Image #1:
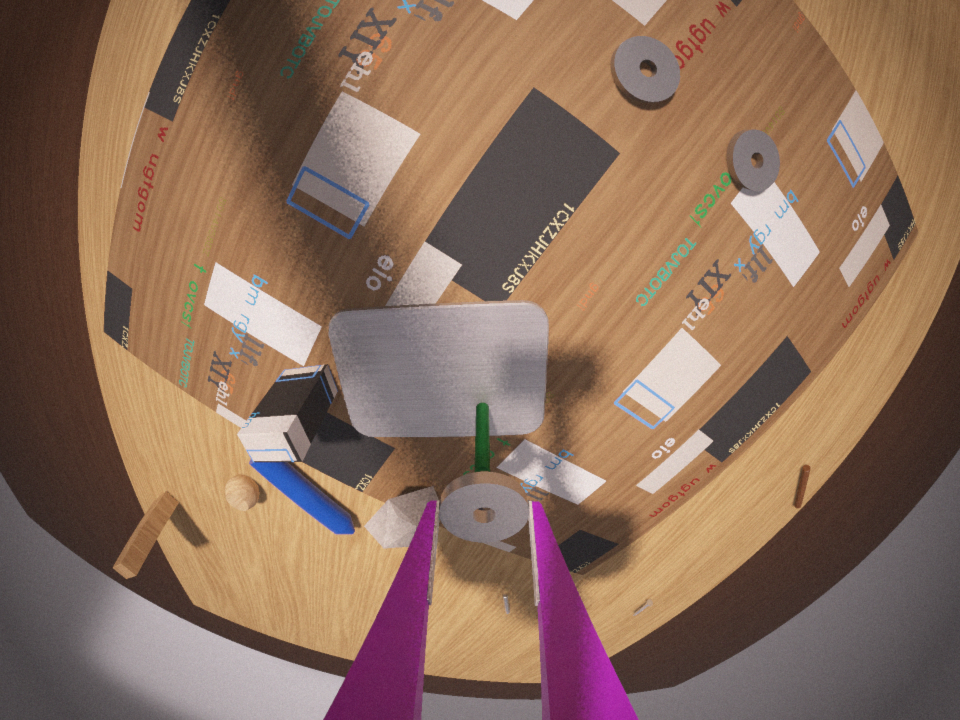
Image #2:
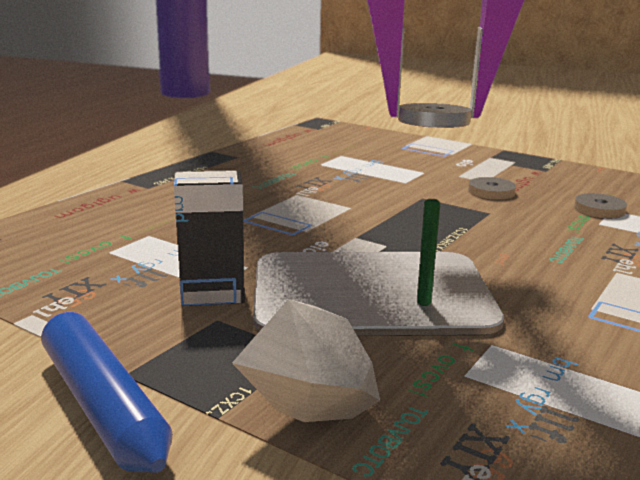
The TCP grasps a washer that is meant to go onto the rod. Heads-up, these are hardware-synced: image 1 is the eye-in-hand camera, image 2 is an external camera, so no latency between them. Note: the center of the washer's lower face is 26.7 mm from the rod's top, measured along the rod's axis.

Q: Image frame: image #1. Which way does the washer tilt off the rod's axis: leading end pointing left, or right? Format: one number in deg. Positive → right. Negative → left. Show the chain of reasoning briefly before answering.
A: Leading end at [484, 502]
10 mm back along its center line: [484, 526]
If it were straight, that would be at [484, 528]
The difference has a component of 0.3 px right
At about 3.37 px/mm, that's 0.3 / 3.37 = 0.1 mm
Its back end leans asin(0.1 / 10) = 1° that way, so its leading end points left
Answer: -1
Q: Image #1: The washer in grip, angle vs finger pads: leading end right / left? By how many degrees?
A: 1° left
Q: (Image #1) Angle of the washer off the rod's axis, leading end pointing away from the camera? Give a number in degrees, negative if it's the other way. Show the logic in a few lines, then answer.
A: If it were straight, the washer would be seen about 51° from end-on
It's seen about 46° from end-on
Its back end leans 51 - 46 = 5° towards the camera, so its leading end points away from the camera
Answer: 5
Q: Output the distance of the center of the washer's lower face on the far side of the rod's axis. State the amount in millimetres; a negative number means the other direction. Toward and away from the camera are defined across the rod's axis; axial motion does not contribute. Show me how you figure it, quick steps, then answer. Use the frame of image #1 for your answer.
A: Image #1: leading end at [484, 502], rod at [482, 473]
Image #2: leading end at [434, 122], rod at [432, 200]
Let g be the gap along the axis, d the offset away from image #1's camera, and s the offset to the right in image #1
s ≈ 0.6 mm
In image #1 it looks 9.5 mm out along the axis: 0.72 g + 0.69 d = 9.5
In image #2 it looks 29.8 mm out along the axis: 0.94 g - 0.32 d + 0.06 s = 29.8
Solving: g = 26.8 mm, d = -14.2 mm
Answer: -14.2
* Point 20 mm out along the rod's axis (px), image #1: [482, 513]
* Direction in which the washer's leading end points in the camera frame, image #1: [0.00, -0.43, 0.90]
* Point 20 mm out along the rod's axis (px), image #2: [436, 149]
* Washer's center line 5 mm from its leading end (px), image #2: [435, 108]
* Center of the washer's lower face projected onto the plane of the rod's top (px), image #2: [428, 188]
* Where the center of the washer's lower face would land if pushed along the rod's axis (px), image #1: [484, 446]
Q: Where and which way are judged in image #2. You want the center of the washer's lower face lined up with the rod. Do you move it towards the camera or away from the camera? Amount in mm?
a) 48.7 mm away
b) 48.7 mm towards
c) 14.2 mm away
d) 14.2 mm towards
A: d
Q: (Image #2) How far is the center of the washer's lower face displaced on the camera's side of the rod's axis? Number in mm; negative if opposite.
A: -14.2
